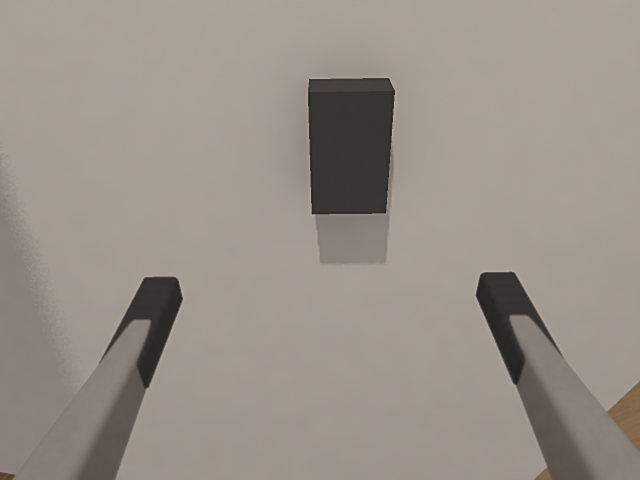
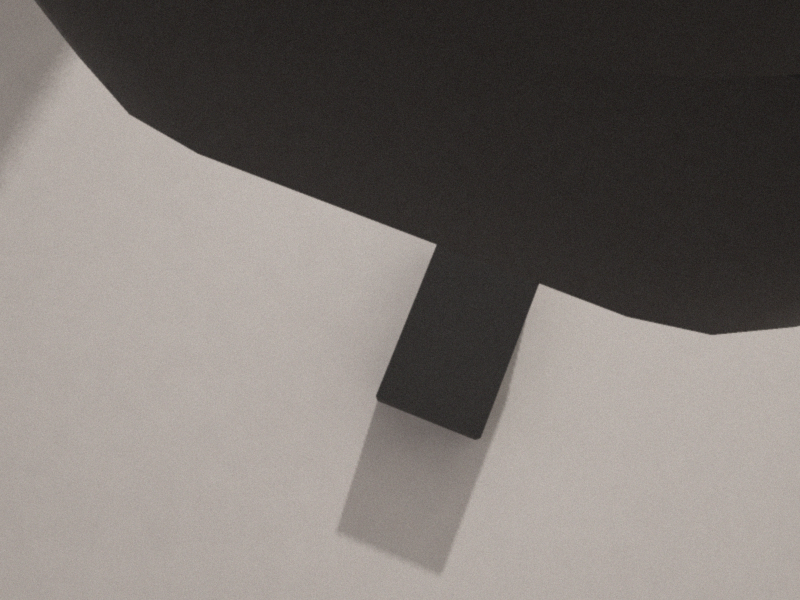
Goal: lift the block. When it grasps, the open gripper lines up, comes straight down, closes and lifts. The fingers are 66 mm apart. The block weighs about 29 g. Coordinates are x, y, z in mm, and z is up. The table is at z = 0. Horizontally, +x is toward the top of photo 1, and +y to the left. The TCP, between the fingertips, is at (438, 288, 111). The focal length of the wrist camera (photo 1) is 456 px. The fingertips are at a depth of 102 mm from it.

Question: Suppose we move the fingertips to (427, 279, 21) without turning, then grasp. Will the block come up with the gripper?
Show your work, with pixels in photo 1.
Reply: Open fingertips: (267, 165) and (431, 162)
Their height above the table: 21 mm
Way in: clear.
Between the pads: nothing. They close 2 mm short of it.
Answer: No

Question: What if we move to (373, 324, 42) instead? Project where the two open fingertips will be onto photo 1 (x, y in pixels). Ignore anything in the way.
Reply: (163, 302) and (317, 300)

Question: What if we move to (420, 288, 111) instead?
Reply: (193, 344) and (463, 341)

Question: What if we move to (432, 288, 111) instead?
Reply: (185, 307) and (472, 304)

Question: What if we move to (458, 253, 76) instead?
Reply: (335, 144) and (587, 139)

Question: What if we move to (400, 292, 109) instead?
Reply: (192, 389) and (434, 387)

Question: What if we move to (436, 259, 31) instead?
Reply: (315, 154) and (493, 151)

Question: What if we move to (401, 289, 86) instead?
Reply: (218, 326) and (428, 324)
